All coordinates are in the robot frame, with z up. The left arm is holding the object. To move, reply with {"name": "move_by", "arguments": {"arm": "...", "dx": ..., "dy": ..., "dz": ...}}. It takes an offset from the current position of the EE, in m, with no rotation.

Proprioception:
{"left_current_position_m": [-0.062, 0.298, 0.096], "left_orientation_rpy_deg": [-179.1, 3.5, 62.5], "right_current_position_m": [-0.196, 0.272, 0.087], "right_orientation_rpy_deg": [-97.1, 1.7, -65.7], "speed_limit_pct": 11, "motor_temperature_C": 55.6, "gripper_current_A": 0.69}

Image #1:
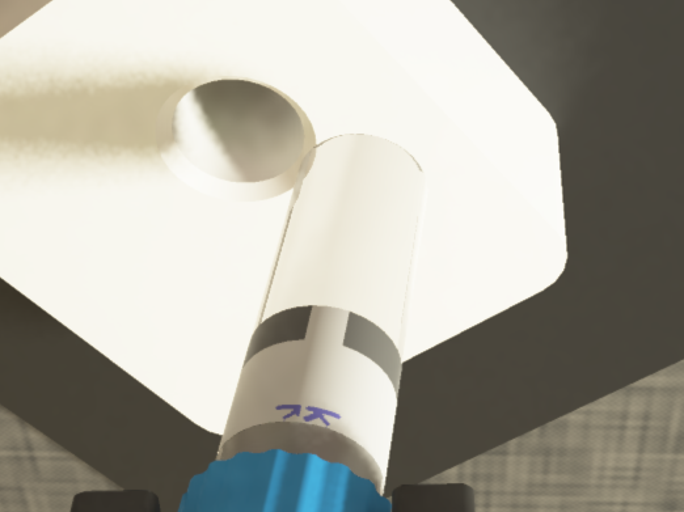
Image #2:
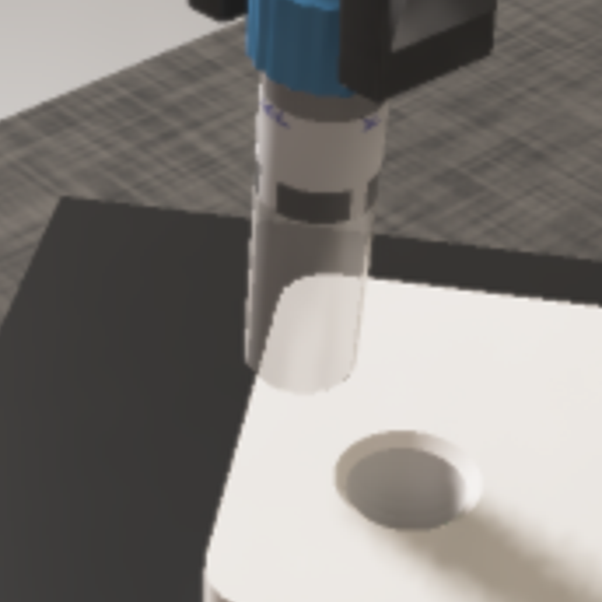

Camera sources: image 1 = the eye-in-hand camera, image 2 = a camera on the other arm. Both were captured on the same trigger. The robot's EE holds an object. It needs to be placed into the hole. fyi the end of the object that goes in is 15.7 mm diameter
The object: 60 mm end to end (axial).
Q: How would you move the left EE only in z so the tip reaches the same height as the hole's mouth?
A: {"name": "move_by", "arguments": {"arm": "left", "dx": 0.000, "dy": 0.000, "dz": -0.013}}
